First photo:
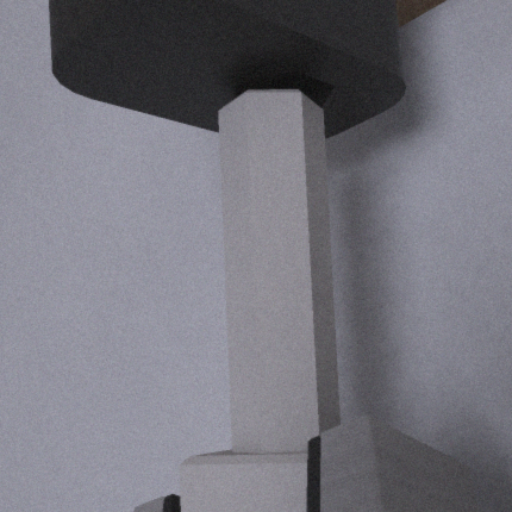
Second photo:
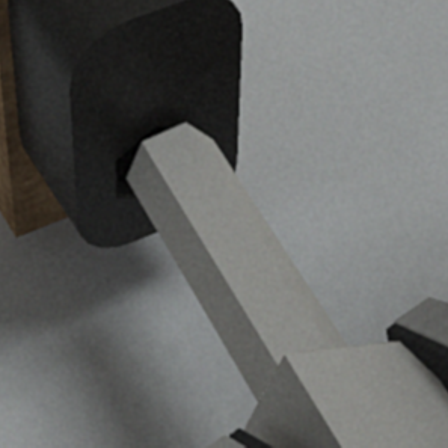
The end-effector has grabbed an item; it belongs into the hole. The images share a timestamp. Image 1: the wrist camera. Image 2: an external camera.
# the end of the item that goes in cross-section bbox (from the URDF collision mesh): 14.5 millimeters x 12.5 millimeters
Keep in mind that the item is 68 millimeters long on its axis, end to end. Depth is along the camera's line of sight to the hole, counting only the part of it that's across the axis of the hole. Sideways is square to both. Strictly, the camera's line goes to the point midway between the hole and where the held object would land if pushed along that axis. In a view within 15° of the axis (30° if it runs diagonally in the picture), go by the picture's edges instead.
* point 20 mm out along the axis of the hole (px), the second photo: [222, 253]
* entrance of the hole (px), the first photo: [282, 99]
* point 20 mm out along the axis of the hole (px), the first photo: [295, 236]
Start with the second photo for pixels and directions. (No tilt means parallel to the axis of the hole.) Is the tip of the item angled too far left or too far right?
Too far right
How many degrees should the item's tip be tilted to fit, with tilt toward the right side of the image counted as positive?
-4°
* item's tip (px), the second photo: [168, 156]
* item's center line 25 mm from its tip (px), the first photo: [279, 285]
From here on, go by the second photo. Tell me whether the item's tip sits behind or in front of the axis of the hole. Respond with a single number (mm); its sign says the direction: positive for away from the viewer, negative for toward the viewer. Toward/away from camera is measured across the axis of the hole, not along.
-2.6
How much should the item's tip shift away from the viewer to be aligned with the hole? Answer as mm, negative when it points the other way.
+2.6
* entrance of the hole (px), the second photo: [157, 163]
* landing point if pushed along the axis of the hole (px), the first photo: [269, 91]
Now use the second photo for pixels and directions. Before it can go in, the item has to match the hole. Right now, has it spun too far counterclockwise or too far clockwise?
clockwise
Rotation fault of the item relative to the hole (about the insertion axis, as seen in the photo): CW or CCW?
CW
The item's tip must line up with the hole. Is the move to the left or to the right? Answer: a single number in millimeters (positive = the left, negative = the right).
+2.0
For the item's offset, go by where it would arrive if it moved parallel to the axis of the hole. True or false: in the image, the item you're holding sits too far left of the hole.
False
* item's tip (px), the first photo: [270, 106]
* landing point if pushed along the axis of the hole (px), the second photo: [161, 147]
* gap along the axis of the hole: 2.1 mm
